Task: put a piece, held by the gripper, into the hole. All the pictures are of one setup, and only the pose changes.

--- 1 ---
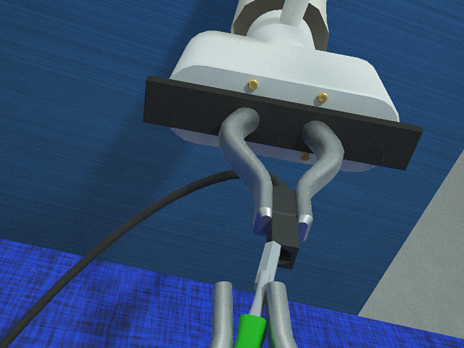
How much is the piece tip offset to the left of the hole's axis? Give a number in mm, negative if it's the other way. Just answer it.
2.9

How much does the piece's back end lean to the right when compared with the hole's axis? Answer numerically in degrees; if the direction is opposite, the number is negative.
-9

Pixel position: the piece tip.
(273, 247)

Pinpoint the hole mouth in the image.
(282, 256)

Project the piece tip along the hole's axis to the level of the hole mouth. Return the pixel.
(273, 242)

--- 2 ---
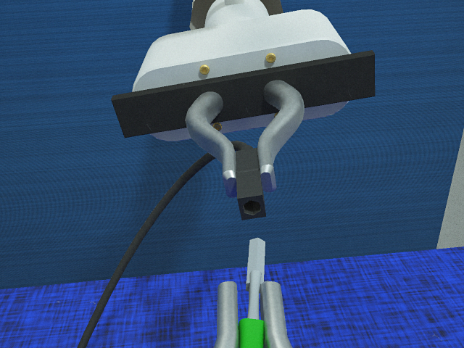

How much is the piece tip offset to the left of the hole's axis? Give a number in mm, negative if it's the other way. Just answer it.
-0.8

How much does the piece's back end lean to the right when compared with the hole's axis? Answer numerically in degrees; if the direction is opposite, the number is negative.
-6

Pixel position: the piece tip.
(257, 243)

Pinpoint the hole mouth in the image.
(251, 207)

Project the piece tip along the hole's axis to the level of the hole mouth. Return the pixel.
(253, 204)

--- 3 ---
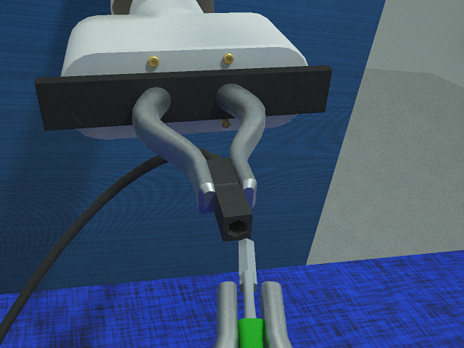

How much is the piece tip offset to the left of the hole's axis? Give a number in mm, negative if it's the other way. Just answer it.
-0.7

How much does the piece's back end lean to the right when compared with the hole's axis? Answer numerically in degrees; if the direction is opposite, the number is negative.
-11

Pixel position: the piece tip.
(245, 244)

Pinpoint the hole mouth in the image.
(237, 228)

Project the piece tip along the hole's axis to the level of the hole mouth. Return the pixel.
(245, 243)

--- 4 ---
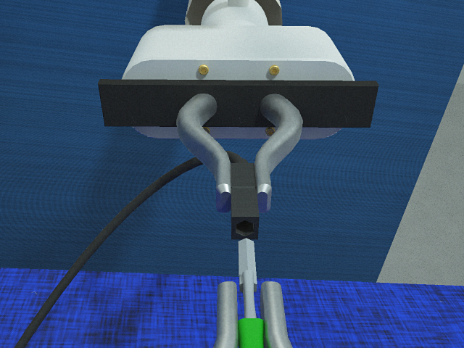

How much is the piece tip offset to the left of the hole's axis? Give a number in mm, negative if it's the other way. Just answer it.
0.0

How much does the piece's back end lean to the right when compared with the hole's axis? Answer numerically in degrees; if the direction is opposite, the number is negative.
0

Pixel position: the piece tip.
(245, 244)

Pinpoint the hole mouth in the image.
(245, 228)

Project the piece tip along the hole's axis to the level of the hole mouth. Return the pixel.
(245, 228)

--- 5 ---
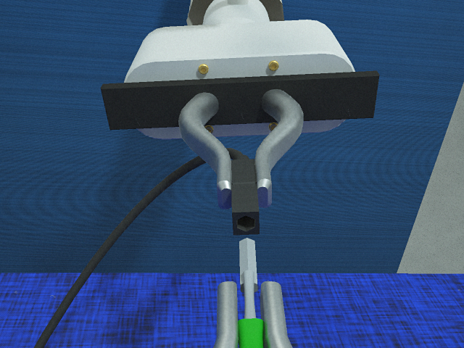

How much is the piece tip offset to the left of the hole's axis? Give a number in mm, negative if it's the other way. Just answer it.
-0.1

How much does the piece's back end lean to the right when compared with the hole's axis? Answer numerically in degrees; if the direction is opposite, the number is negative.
0

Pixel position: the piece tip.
(247, 244)

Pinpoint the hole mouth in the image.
(245, 223)

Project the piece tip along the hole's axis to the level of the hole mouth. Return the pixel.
(246, 223)
